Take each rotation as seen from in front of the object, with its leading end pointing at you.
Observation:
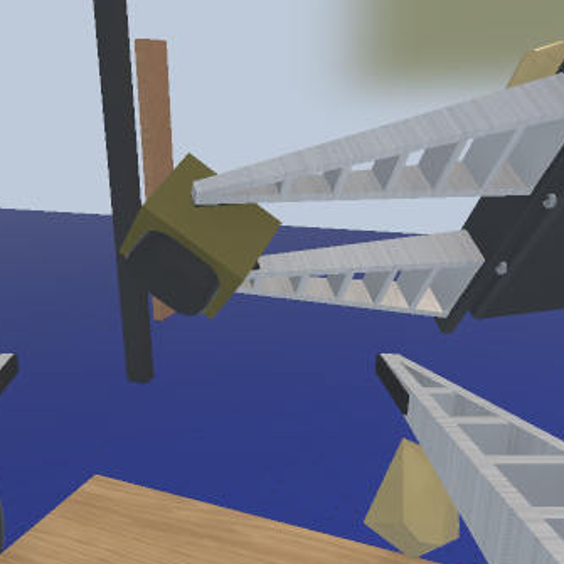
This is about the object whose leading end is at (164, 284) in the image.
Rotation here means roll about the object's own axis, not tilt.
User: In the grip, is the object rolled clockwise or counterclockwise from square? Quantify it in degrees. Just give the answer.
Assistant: 17° clockwise
